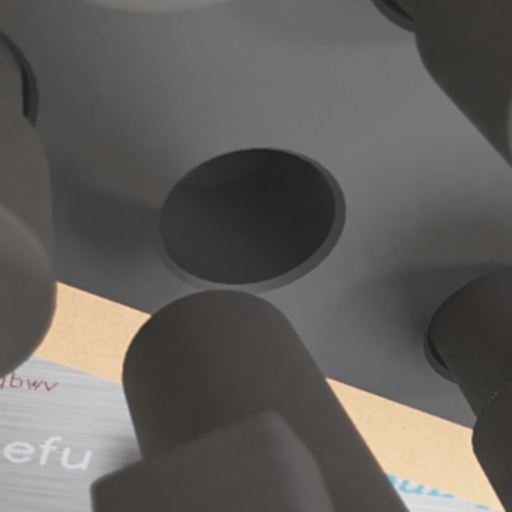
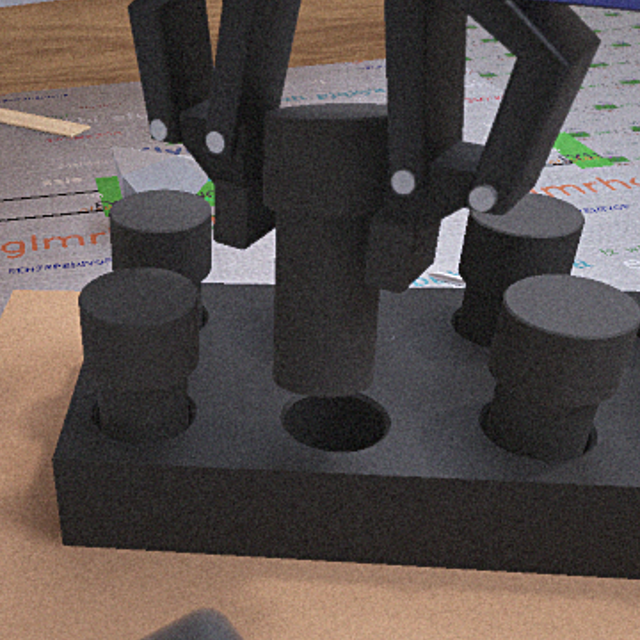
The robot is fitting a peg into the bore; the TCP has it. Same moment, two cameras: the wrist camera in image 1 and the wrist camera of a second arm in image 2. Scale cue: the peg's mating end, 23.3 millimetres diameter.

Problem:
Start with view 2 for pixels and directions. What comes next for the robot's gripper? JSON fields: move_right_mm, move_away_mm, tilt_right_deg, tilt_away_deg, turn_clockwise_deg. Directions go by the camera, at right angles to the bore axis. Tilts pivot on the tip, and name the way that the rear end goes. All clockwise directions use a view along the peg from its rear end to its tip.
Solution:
{"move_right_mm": 4.0, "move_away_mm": 10.5, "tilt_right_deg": 3, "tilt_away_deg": -12, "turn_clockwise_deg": 0}
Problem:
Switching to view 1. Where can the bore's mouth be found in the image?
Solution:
[248, 225]
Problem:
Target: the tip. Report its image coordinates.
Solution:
[211, 368]
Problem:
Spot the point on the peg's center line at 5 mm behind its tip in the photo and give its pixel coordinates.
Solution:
[223, 396]
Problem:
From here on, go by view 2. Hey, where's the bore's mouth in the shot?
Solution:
[334, 418]
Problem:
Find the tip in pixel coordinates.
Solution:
[322, 377]
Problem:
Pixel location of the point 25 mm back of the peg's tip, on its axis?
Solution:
[327, 274]
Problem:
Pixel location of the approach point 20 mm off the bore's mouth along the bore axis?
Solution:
[342, 352]
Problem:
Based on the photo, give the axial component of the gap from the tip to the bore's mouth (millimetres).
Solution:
19.1
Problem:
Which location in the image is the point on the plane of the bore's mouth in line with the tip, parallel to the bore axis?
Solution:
[316, 441]
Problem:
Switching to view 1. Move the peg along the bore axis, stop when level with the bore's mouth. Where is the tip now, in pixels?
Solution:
[183, 261]
